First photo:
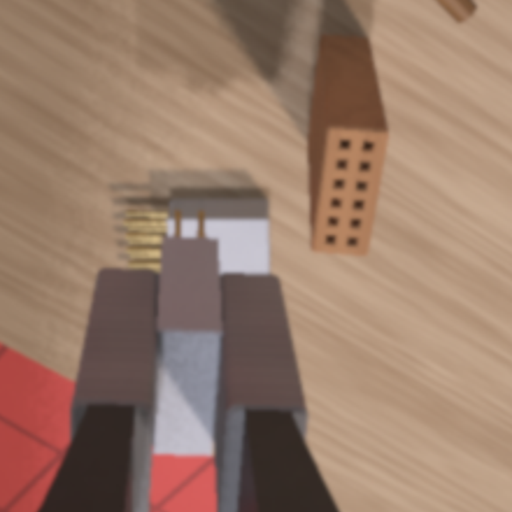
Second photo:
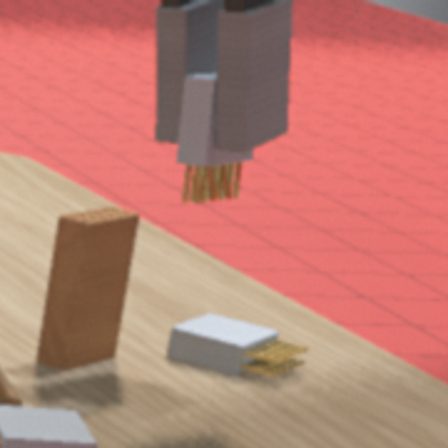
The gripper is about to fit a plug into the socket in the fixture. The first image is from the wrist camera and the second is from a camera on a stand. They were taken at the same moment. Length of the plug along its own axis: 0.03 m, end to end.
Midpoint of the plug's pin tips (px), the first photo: [187, 260]
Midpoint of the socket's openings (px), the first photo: [348, 194]
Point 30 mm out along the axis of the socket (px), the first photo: [361, 314]
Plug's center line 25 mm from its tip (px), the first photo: [186, 371]
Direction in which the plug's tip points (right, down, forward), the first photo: [0.01, -0.53, 0.85]
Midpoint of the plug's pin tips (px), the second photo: [210, 200]
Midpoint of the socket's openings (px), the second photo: [99, 214]
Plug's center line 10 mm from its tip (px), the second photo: [215, 158]
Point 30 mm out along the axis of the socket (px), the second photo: [120, 92]
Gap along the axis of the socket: 8 mm
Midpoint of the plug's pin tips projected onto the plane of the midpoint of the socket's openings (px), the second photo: [204, 231]
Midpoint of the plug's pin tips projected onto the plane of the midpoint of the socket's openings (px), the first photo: [191, 232]
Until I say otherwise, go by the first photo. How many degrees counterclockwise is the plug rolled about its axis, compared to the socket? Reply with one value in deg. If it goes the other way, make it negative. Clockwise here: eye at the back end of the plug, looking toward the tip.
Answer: 0.0
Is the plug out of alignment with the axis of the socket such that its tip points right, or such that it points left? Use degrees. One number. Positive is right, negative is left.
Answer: -4.9
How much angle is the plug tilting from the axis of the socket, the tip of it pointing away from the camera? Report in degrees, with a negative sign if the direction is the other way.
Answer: -1.3
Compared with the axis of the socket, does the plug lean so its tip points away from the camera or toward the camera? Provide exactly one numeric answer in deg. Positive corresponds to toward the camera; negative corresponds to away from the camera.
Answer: 1.3
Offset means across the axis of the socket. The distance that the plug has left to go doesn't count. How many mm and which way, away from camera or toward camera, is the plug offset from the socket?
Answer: 8 mm away from the camera.
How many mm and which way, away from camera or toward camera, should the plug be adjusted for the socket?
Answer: 8 mm toward the camera.
